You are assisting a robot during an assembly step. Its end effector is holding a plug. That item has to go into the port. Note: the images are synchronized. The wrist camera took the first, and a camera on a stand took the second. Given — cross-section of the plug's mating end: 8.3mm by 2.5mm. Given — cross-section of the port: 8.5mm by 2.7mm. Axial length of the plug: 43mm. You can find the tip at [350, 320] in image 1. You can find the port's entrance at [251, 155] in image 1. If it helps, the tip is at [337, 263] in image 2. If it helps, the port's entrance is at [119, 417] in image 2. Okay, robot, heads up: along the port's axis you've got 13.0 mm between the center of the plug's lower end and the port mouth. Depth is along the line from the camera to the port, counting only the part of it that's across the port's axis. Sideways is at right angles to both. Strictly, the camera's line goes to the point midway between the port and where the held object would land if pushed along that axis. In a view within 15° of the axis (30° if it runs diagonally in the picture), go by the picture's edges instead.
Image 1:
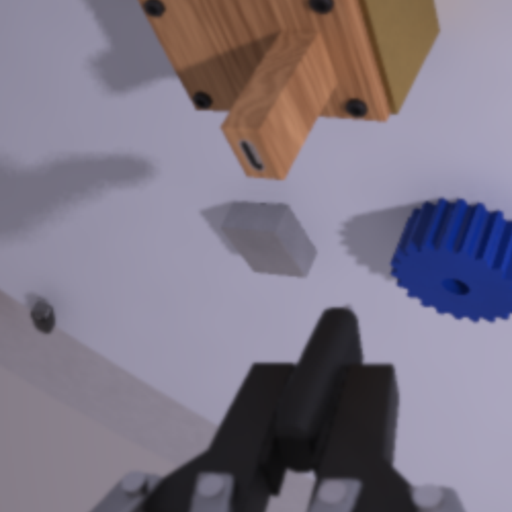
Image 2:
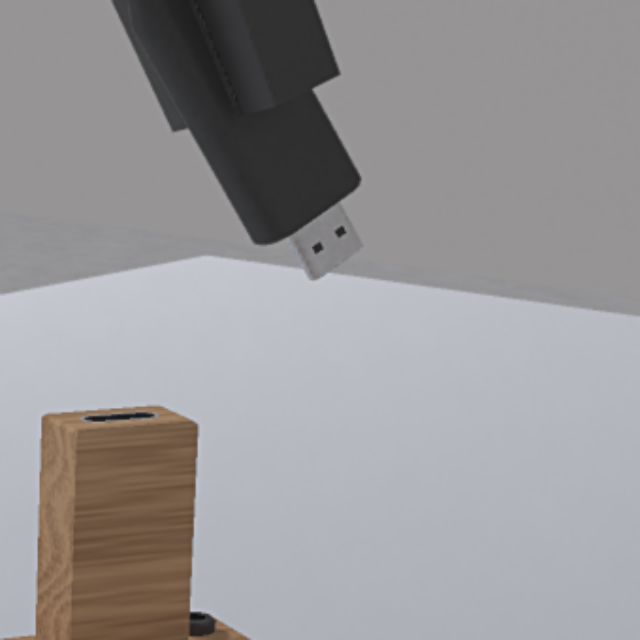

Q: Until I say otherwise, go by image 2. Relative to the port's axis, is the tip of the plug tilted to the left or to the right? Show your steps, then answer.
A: Tip at [337, 263]
10 mm back along its center line: [297, 193]
If it were straight, that would be at [342, 181]
The difference has a component of 44.2 px to the left
At about 8.38 px/mm, that's 44.2 / 8.38 = 5.3 mm
Its rear end leans asin(5.3 / 10) = 32° that way, so its tip points to the right
Final answer: right
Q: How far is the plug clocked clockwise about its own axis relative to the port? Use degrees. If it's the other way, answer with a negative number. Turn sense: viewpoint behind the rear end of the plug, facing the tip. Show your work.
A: Across its tip, its midline runs from [311, 281] to [362, 246]
Matched to the port, that would run from [311, 281] to [362, 246]
So it's rolled about 0°
Final answer: 0
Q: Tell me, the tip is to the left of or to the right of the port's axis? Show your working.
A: Tip at [337, 263], port at [119, 417]
Gap along the axis ≈ 13.0 mm
Pushed straight in, it lands at [330, 368]
Its miss has a component of 207.4 px to the right
Scale that way ≈ 8.6 px/mm
Offset = 207.4 / 8.6 = 24.1 mm
Final answer: right
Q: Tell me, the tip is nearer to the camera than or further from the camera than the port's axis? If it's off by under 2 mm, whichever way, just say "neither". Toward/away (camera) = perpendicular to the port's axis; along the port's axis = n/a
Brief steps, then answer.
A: Image 2: tip at [337, 263], port at [119, 417]
Image 1: tip at [350, 320], port at [251, 155]
Let g be the gap along the axis, d the offset away from image 2's camera, and s the offset to the right in image 2
s ≈ 24.1 mm
In image 2 it looks 19.5 mm out along the axis: 0.97 g + 0.22 d - 0.01 s = 19.5
In image 1 it looks 35.6 mm across the axis (right is positive): 0.99 d + 0.17 s = 35.6
Solving: g = 13.1 mm, d = 31.8 mm
Final answer: further
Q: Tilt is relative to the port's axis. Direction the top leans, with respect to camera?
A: Toward the camera.
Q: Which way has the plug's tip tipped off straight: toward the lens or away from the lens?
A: Away from the lens, by 4°.
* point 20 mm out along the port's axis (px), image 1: [207, 239]
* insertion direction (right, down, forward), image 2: [-0.02, 0.96, 0.27]
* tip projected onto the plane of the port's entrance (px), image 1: [370, 270]
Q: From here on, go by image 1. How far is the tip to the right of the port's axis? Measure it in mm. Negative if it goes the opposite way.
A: +33.0
